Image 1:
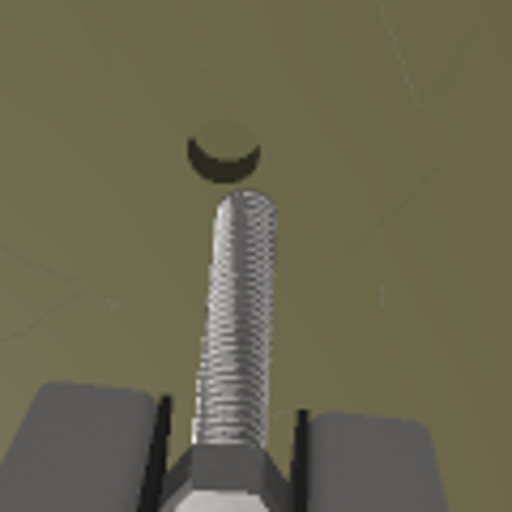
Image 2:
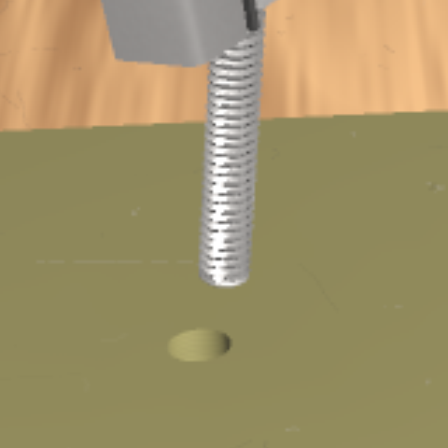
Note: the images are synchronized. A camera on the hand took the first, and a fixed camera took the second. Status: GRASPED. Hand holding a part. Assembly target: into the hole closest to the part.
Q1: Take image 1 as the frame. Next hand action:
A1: Swing the part's back end 8° closer to the camera, pivoting on its tip. Move the part 2.5 mm left and 1.7 mm closer to the camera. Then slide it straight in.
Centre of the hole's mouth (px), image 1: x=223, y=151
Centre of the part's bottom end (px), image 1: x=247, y=211
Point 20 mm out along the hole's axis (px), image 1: x=206, y=274
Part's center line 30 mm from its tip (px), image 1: x=225, y=491
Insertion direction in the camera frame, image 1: [0.02, -0.41, 0.91]
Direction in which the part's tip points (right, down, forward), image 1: [0.02, -0.53, 0.85]
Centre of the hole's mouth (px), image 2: x=199, y=345
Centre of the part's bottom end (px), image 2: x=223, y=275
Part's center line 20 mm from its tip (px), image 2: x=234, y=86
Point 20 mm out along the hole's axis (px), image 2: x=182, y=155
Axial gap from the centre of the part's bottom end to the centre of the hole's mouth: 6.8 mm
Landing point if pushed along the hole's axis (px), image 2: x=229, y=337
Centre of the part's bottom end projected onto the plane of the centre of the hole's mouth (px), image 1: x=251, y=172
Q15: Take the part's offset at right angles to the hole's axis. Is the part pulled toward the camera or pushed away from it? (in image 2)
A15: pushed
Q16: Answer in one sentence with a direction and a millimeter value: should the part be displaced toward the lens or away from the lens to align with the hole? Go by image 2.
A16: It should be displaced 0.9 mm toward the lens.
